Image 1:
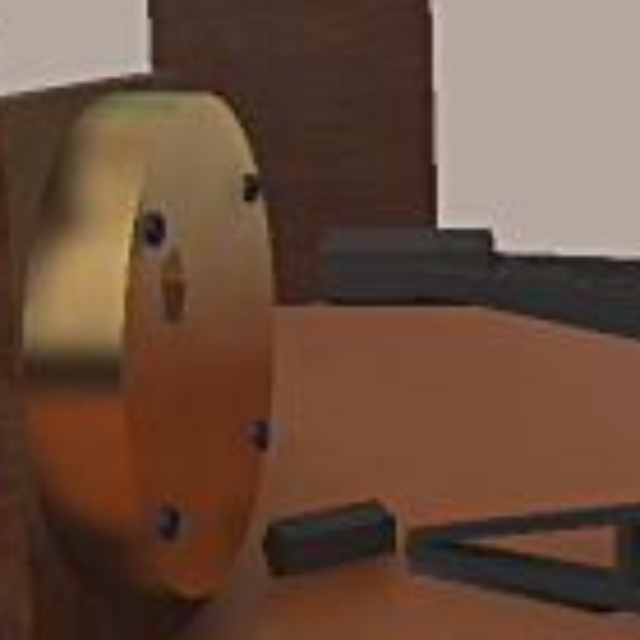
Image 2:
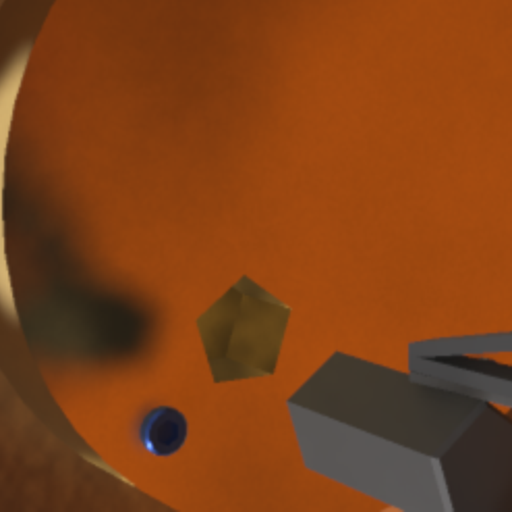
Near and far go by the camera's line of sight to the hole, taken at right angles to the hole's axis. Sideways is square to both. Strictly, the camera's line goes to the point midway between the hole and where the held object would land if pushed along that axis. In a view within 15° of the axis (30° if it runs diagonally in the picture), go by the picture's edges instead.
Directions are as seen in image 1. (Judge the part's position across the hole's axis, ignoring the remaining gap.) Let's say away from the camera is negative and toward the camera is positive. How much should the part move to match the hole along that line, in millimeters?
-4.9 mm

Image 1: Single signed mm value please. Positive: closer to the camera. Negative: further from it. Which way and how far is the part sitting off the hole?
4.9

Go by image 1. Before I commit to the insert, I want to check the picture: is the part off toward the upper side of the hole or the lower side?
It's off toward the upper side in the picture.

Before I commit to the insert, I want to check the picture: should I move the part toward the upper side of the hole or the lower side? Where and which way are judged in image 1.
Move it toward the lower side in the picture.
